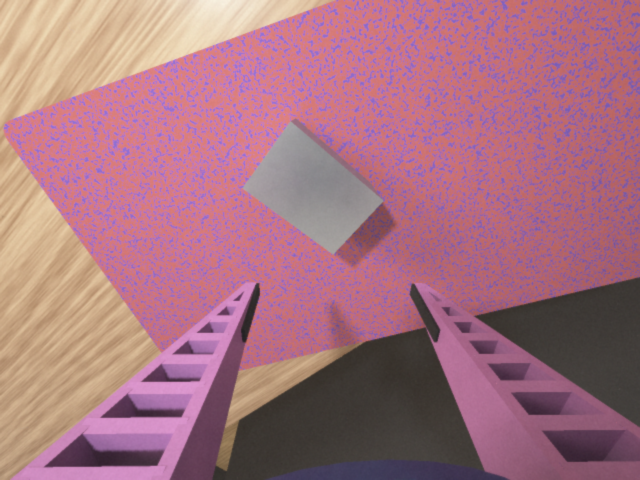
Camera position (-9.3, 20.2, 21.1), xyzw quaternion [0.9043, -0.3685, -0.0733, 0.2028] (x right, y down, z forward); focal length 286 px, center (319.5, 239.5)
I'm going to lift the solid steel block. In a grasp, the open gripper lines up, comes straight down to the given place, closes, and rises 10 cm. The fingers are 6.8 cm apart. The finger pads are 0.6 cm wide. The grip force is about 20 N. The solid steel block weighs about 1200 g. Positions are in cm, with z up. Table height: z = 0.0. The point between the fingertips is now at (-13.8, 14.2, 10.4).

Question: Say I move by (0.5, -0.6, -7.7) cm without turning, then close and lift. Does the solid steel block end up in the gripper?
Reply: No.

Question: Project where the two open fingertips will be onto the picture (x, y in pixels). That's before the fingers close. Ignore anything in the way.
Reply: (290, 224) and (387, 225)
